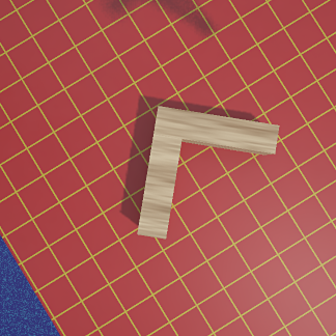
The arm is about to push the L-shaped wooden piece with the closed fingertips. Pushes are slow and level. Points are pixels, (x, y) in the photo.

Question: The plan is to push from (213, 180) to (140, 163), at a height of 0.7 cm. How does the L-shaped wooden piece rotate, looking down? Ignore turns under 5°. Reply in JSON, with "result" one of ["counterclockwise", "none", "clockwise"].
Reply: {"result": "clockwise"}

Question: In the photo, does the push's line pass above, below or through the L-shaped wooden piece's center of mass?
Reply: Below it

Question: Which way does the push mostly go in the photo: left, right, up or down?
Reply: left
